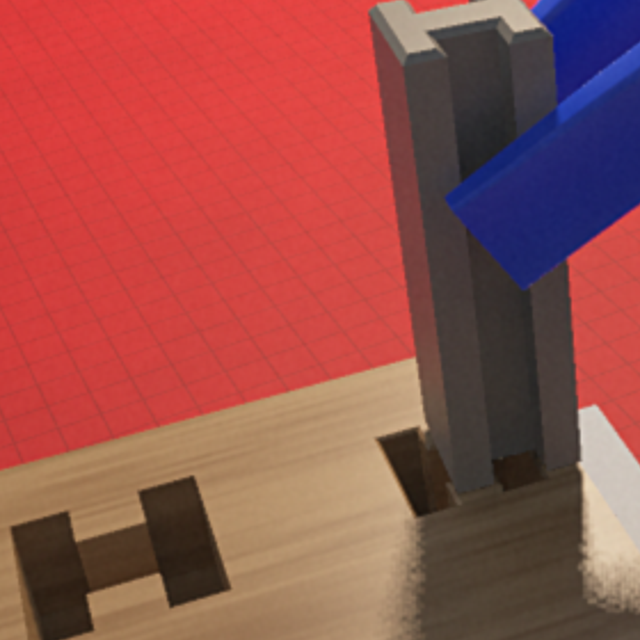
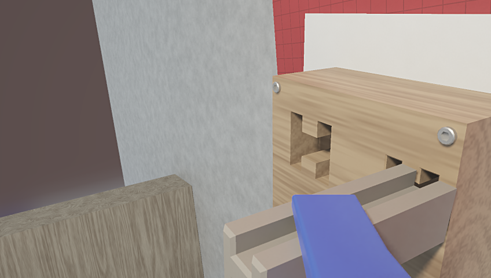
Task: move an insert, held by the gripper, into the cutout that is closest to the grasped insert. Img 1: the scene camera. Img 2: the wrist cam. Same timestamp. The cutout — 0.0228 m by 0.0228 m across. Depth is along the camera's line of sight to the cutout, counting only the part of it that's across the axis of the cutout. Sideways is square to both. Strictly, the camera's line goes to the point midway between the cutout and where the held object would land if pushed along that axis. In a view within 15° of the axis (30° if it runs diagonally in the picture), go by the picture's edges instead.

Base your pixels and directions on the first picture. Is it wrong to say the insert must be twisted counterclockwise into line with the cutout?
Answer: No
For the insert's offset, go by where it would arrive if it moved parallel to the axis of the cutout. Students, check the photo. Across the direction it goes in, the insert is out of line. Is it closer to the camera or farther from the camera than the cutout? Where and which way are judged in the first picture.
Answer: Farther
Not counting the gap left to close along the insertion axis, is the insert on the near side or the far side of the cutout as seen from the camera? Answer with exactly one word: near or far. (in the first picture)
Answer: far
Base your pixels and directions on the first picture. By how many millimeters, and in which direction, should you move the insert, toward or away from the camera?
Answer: 1.9 mm toward the camera
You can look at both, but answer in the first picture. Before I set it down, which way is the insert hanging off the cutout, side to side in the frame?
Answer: Right
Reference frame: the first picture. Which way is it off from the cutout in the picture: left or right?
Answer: Right
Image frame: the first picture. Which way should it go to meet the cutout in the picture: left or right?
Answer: Left
